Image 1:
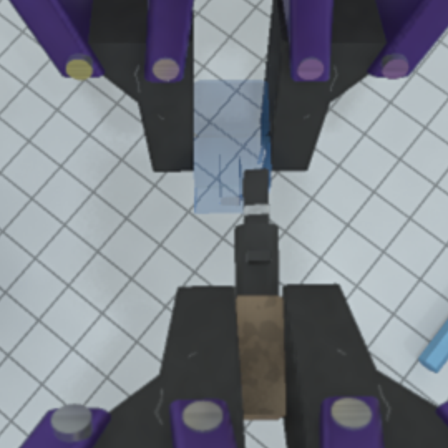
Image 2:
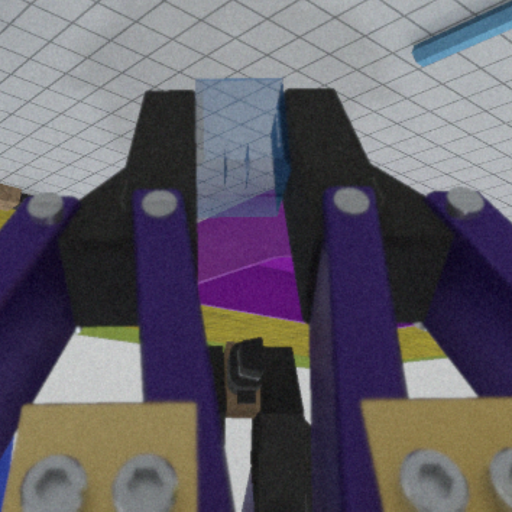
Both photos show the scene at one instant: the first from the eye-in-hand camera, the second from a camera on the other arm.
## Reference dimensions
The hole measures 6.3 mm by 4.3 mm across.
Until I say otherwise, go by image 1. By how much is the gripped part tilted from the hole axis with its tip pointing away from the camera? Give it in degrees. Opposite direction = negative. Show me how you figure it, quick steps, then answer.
If it were straight, the gripped part would be seen about 69° from end-on
It's seen about 68° from end-on
Its rear end leans 69 - 68 = 1° closer to the camera, so its tip points farther from the camera
So: 1
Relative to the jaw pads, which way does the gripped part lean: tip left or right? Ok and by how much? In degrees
1 deg right
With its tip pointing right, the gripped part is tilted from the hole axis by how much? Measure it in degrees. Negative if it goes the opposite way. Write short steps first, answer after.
Tip at [255, 174]
30 mm back along its center line: [258, 354]
If it were straight, that would be at [261, 355]
The difference has a component of 3.2 px left
At about 6.42 px/mm, that's 3.2 / 6.42 = 0.5 mm
Its rear end leans asin(0.5 / 30) = 1° that way, so its tip points right
So: 1
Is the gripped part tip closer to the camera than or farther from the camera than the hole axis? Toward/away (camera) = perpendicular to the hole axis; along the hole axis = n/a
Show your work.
Image 1: tip at [255, 174], hole at [230, 201]
Image 2: tip at [252, 354], hole at [234, 175]
Let g be the gap along the axis, d the offset away from image 1's camera, and s the offset to the right in image 1
s ≈ 4.6 mm
In image 1 it looks -4.3 mm out along the axis: 0.95 g + 0.32 d = -4.3
In image 2 it looks 31.3 mm out along the axis: 0.4 g - 0.92 d - 0.07 s = 31.3
Solving: g = 6.2 mm, d = -31.7 mm
So: closer
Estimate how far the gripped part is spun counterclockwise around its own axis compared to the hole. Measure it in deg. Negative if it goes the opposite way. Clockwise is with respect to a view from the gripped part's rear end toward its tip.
1
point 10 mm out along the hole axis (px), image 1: [232, 247]
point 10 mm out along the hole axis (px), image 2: [232, 194]
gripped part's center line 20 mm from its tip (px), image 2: [244, 372]
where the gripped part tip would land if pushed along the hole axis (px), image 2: [255, 348]
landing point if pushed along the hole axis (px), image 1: [253, 139]
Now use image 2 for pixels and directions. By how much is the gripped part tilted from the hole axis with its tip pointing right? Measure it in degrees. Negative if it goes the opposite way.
1
